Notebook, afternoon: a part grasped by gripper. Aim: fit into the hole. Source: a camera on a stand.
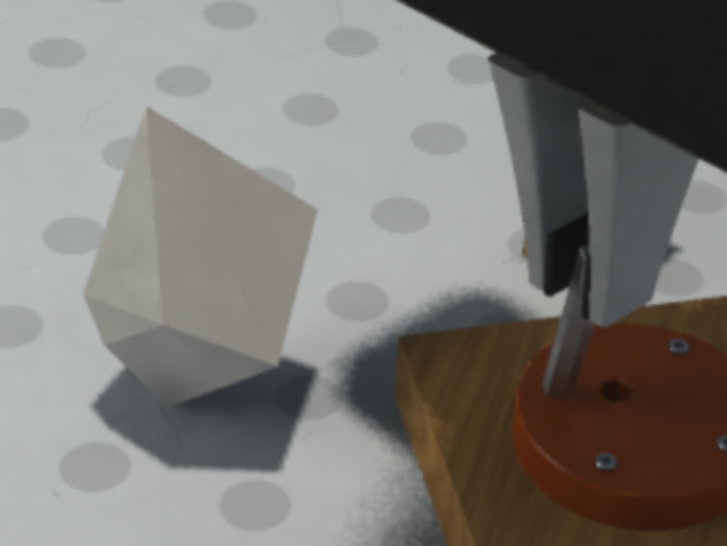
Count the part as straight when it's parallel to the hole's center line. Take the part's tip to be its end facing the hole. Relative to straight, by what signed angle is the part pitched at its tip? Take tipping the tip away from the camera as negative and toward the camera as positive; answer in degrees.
-10°
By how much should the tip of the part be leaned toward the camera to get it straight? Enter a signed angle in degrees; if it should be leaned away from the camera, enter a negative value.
10°
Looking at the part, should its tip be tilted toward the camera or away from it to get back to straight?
toward
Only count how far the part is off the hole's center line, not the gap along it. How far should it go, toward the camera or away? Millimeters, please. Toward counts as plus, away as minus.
-6.5 mm
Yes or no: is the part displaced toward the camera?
Yes
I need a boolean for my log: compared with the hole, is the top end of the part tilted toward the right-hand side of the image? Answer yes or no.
yes
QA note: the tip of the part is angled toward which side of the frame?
Left
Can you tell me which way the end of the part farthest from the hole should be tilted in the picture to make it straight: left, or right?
Left
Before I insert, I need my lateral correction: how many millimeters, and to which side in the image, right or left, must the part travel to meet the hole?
14.6 mm, right
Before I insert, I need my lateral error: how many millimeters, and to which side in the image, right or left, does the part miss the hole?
14.6 mm, left
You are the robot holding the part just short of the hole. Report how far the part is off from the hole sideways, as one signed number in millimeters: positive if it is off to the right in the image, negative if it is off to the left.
-14.6 mm
